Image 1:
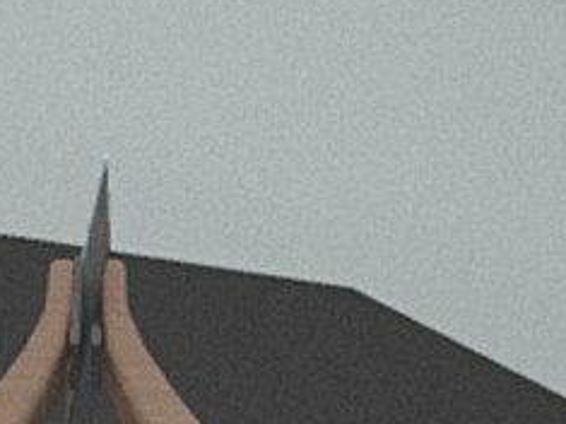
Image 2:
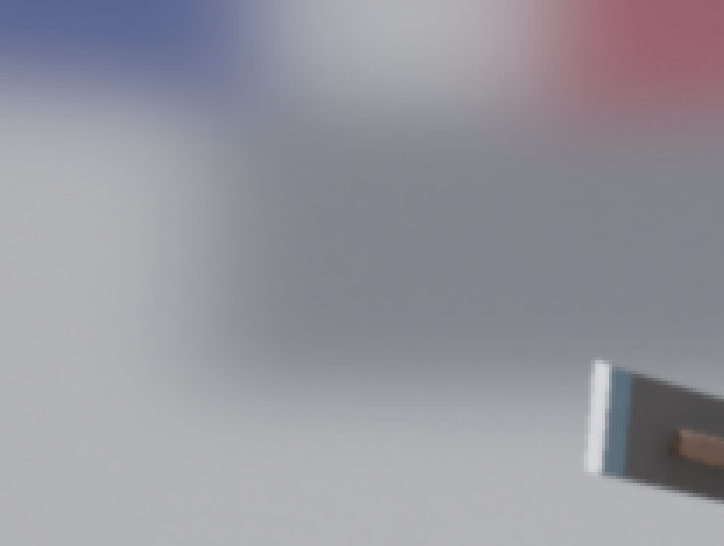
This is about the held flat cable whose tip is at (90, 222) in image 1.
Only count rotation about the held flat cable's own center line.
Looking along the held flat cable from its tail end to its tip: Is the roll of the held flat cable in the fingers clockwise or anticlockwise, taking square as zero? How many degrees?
Clockwise, 12°
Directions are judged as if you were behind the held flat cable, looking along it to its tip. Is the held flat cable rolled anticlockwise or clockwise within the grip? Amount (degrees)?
Clockwise, 12°
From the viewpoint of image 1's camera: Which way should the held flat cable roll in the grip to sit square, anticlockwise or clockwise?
Anticlockwise
